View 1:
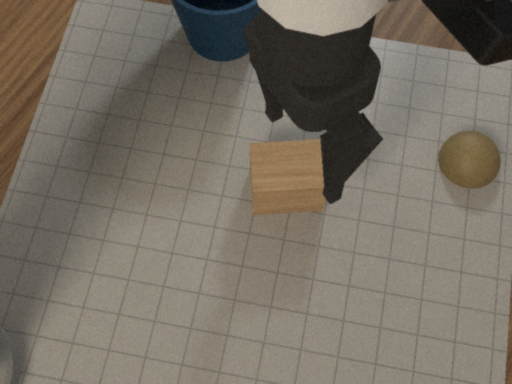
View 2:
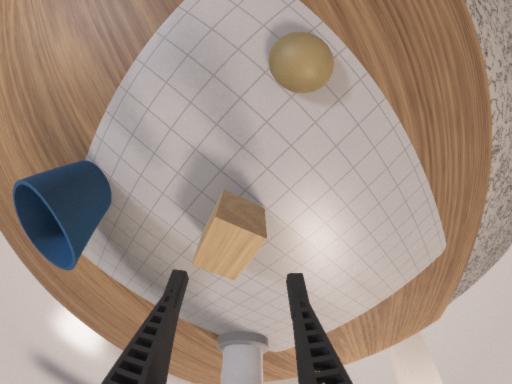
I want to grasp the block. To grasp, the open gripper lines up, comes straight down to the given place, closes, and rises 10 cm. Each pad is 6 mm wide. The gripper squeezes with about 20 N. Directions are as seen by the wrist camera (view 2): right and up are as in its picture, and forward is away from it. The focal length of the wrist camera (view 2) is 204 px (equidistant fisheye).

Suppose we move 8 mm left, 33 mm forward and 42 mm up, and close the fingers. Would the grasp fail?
Yes.

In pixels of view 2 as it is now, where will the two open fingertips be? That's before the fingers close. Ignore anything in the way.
(189, 204) and (270, 205)
